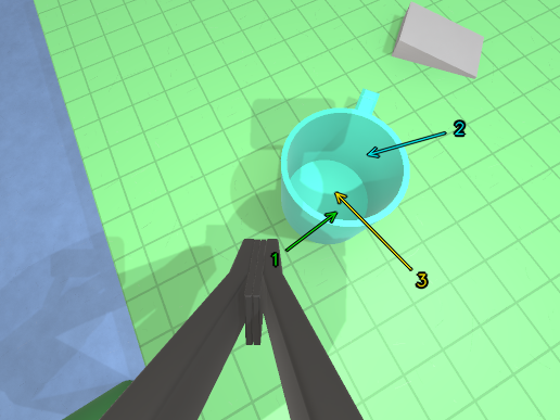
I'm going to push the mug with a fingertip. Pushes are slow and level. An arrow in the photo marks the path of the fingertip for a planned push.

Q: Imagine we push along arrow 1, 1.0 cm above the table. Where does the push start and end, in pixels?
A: From (286, 250) to (335, 213)

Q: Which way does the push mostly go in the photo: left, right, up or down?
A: right

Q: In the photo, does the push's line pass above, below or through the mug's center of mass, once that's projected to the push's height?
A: Below it

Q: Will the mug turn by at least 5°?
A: Yes.
